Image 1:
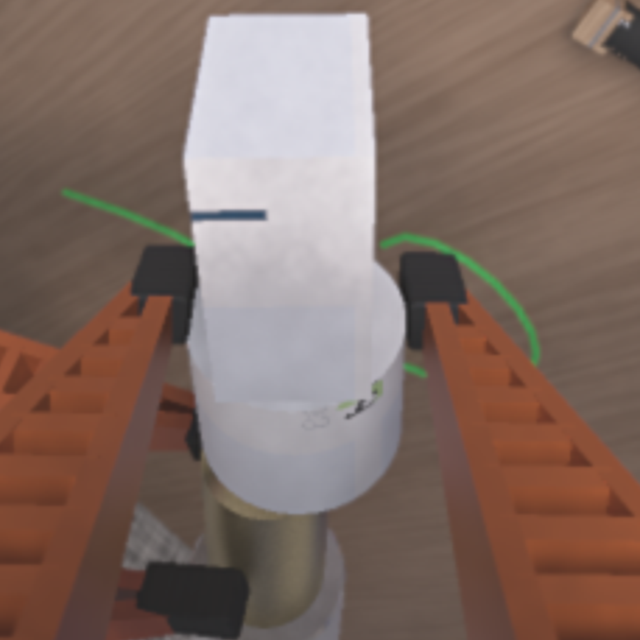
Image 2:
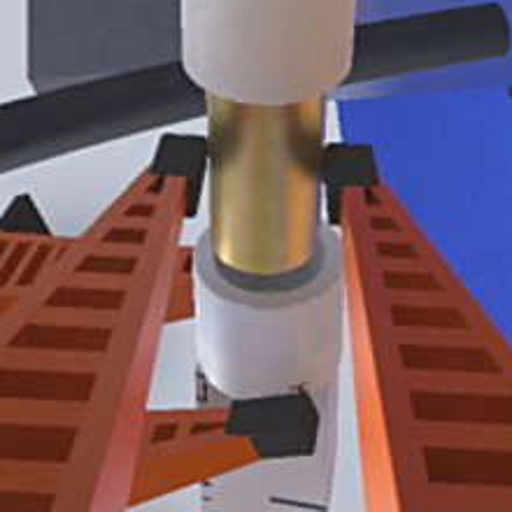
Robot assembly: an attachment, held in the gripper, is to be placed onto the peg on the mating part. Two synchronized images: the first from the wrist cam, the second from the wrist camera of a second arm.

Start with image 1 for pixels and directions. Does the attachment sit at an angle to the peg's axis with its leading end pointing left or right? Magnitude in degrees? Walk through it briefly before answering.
Leading end at (301, 420)
50 mm back along its center line: (289, 186)
If it were straight, that would be at (311, 195)
The difference has a component of 22.6 px left
At about 7.76 px/mm, that's 22.6 / 7.76 = 2.9 mm
Its rear end leans asin(2.9 / 50) = 3° that way, so its leading end points right
=> 3° right
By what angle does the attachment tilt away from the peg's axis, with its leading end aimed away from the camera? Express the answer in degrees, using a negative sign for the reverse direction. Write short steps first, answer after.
Leading end at (301, 420)
50 mm back along its center line: (289, 186)
If it were straight, that would be at (311, 195)
The difference has a component of 9.8 px farther from the camera
At about 5.52 px/mm, that's 9.8 / 5.52 = 1.8 mm
Its rear end leans asin(1.8 / 50) = 2° that way, so its leading end points closer to the camera
=> -2
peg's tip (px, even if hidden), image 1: (268, 448)
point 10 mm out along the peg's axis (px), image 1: (268, 412)
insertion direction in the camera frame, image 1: [-0.05, 0.80, 0.60]
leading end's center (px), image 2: (269, 251)
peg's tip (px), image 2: (264, 239)
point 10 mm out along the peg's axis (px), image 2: (264, 277)
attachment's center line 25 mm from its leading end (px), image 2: (270, 344)
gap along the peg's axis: 8.1 mm
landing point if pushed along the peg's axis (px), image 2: (269, 221)
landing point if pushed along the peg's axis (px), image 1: (300, 449)
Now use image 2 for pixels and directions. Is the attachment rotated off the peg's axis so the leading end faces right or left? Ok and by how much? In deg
1° left
